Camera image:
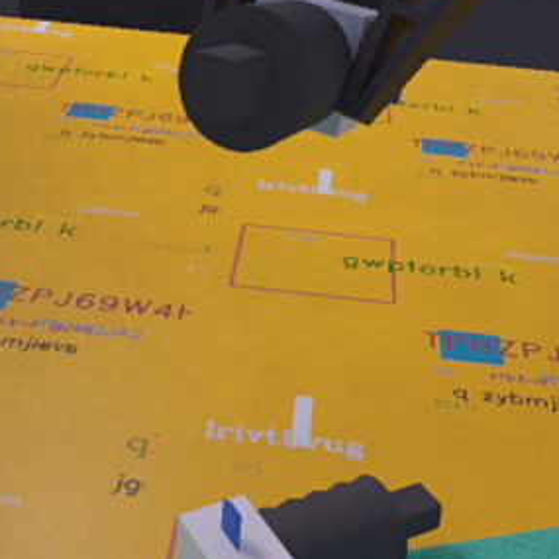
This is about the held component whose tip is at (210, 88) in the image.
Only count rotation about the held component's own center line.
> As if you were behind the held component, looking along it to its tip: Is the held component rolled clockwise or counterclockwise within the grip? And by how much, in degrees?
5.9° clockwise
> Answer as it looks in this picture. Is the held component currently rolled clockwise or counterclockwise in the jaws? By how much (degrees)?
5.9° counterclockwise
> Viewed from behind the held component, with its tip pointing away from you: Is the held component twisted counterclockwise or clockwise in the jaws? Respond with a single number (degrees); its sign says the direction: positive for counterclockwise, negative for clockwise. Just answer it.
-5.9
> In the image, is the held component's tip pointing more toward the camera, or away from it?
Toward
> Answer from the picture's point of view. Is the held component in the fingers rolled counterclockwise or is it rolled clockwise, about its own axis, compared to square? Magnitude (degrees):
5.9° counterclockwise
